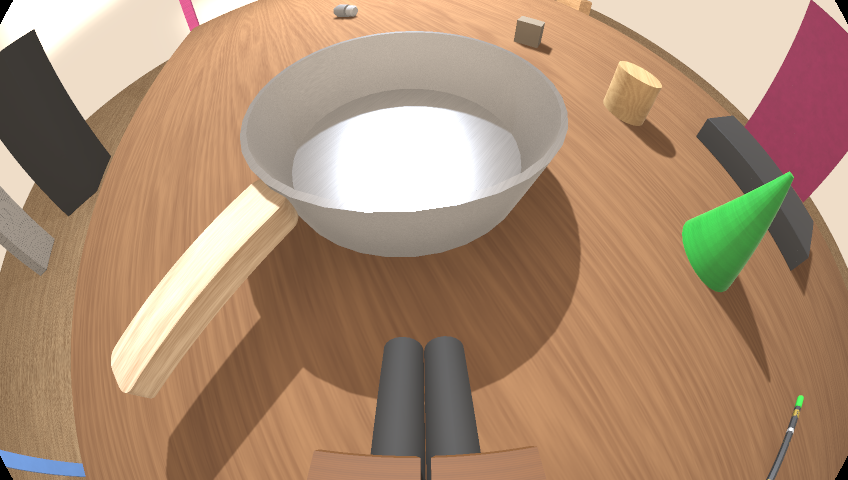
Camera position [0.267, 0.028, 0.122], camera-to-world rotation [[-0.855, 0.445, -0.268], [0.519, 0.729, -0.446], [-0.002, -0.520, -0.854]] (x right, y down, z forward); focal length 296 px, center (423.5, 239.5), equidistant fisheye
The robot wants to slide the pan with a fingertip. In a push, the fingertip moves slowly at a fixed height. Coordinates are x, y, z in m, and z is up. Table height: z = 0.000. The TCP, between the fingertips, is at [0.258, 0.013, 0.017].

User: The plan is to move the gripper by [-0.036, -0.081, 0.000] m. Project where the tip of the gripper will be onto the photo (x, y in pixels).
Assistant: [401, 169]

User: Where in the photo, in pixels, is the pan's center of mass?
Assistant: [397, 135]

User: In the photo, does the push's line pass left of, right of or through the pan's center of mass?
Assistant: Through it

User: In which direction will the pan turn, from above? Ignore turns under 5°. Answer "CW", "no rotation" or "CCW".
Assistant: no rotation

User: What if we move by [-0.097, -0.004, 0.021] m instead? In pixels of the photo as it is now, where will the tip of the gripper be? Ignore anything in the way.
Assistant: [614, 200]

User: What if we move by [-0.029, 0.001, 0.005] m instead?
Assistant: [493, 310]
